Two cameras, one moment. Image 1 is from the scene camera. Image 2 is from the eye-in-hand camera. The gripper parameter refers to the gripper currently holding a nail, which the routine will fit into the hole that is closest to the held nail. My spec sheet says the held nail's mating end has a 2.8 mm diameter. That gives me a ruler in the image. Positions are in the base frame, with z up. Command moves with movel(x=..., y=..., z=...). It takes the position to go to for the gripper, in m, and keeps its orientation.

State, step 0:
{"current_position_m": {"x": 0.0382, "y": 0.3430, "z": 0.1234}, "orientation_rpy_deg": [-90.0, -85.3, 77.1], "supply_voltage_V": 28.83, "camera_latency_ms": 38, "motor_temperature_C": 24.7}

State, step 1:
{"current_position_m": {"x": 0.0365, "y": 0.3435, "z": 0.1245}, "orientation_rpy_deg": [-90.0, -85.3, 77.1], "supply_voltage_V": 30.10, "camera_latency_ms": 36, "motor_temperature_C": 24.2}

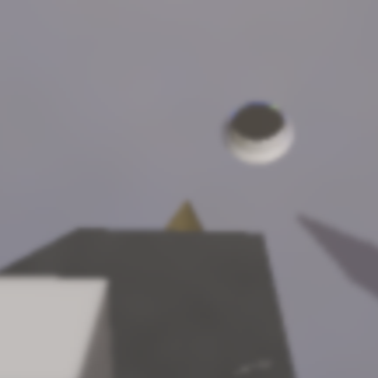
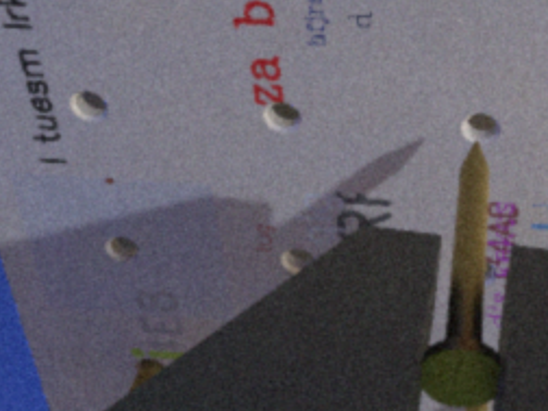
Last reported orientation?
[-90.0, -85.3, 77.1]
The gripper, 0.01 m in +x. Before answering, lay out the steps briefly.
Now at {"x": 0.0365, "y": 0.3435, "z": 0.1245}
Move by {"x": 0.0100, "y": 0.0000, "z": 0.0000}
x: 0.0365 + 0.0100 = 0.0465
y: 0.3435 + 0.0000 = 0.3435
z: 0.1245 + 0.0000 = 0.1245
Answer: movel(x=0.0465, y=0.3435, z=0.1245)
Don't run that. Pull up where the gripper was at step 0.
{"x": 0.0382, "y": 0.3430, "z": 0.1234}
